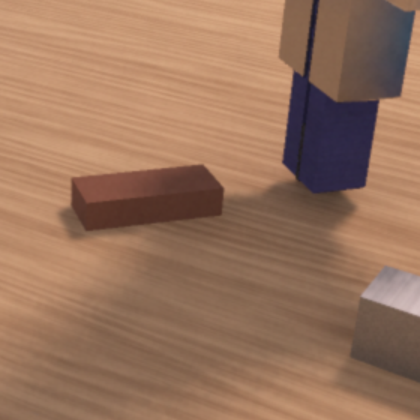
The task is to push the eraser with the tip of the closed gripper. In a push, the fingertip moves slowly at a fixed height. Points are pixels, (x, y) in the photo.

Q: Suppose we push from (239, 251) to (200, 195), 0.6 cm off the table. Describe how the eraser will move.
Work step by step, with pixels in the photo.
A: In the photo, it goes mostly up.
The center of mass is at (146, 196).
The push's line passes right of the center of mass.
Pushing up, right of the center of mass, turns it counterclockwise.
Answer: It slides, and turns counterclockwise by about 35° (seen from above).
